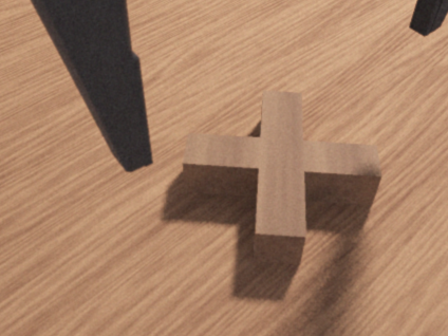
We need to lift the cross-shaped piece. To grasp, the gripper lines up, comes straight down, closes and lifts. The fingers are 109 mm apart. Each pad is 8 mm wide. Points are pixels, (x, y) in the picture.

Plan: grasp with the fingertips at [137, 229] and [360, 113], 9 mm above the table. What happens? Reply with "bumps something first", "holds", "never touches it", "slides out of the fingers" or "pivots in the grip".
holds
